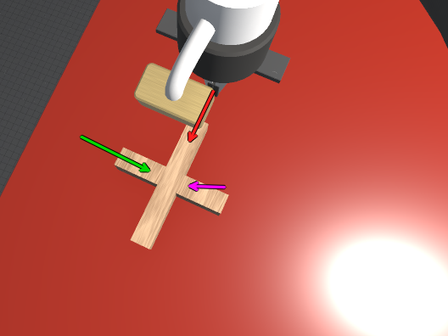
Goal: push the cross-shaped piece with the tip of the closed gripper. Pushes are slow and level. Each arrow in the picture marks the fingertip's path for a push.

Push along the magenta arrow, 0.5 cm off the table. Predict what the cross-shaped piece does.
It slides, and turns clockwise by about 10° (seen from above).
